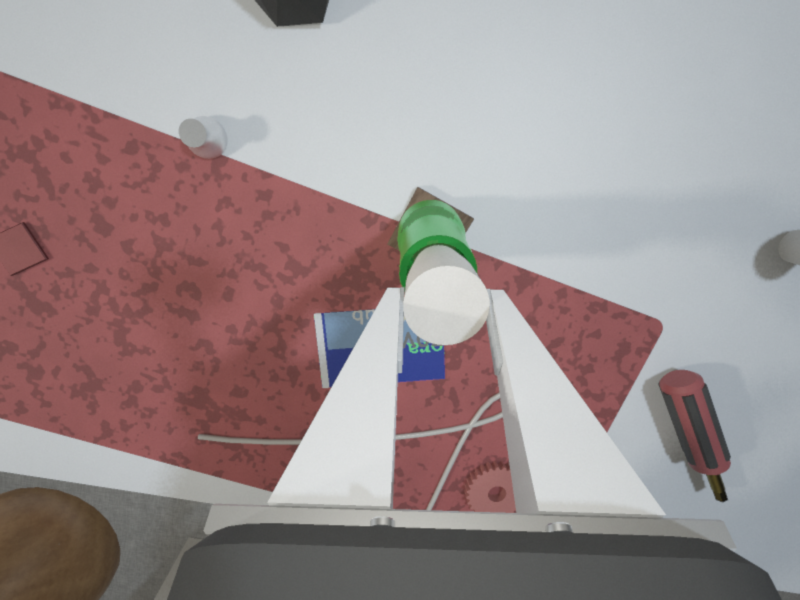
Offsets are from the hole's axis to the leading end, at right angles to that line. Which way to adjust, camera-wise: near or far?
Far.
